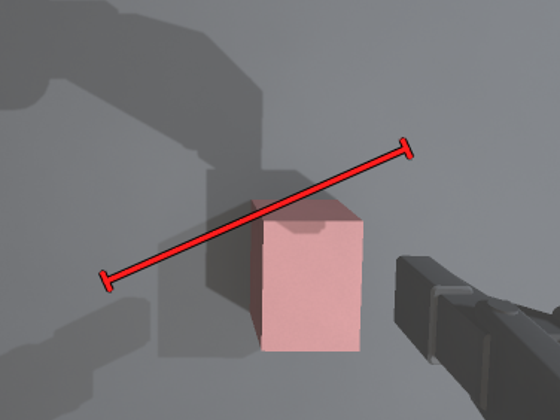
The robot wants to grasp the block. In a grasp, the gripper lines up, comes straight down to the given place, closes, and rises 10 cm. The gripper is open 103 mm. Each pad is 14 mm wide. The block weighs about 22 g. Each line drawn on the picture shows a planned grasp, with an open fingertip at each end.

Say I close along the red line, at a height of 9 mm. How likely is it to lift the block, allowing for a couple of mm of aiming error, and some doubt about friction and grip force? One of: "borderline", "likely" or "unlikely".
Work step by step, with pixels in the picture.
Open fingertips: (106, 281) and (406, 148)
Way in: clear.
The fingers overlap it by 13 mm from their tips.
They meet a corner or a slope.
That's too steep for friction to hold.
Answer: unlikely
